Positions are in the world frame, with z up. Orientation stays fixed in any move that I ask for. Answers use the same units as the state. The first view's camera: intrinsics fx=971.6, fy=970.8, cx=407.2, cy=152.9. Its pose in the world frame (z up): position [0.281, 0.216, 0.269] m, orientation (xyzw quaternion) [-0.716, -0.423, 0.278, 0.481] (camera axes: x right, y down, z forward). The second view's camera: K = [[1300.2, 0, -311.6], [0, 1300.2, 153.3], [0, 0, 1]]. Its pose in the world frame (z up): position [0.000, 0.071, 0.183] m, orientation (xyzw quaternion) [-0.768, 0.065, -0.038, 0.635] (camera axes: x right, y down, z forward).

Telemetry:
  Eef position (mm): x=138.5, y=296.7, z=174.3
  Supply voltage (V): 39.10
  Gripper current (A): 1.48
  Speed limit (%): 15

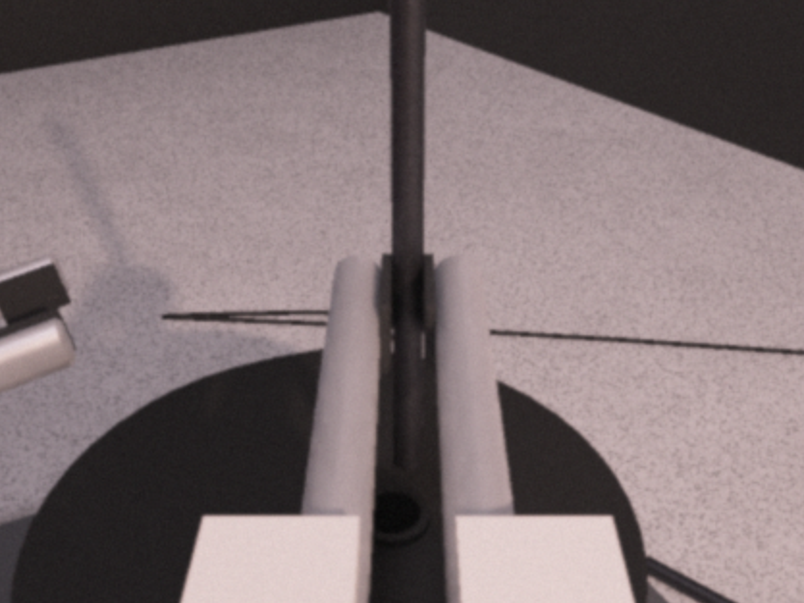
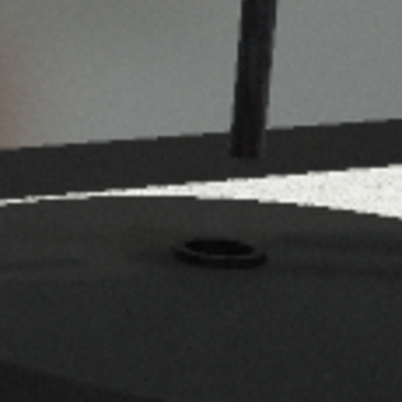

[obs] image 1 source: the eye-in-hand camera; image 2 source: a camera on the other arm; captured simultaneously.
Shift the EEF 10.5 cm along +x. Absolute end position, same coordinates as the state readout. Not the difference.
x=243.5, y=296.7, z=174.3
